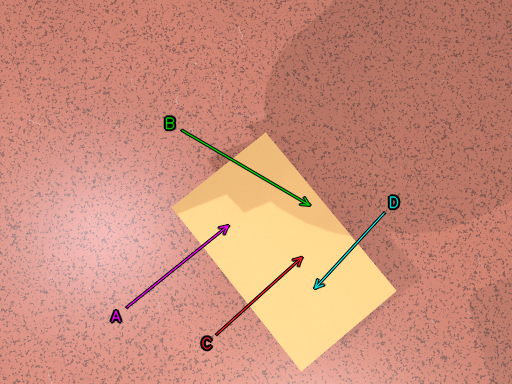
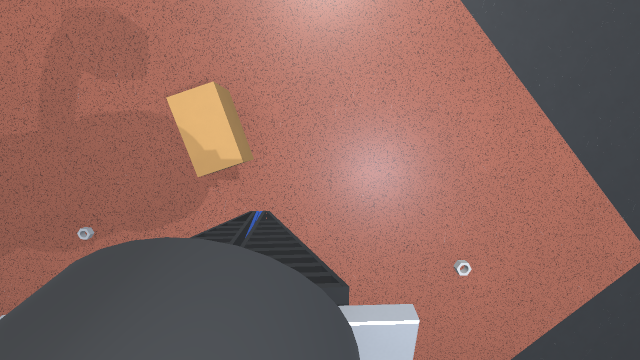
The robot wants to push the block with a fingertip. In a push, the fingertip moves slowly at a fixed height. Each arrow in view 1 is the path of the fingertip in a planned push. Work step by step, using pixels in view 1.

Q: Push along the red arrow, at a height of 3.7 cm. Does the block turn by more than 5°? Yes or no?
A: Center of mass: [279, 245]
Path: [216, 334] to [301, 257]
Looking along the push, its line passes 0.9 cm right of the center of mass.
Pushing on the right turns it counterclockwise.
Answer: Yes
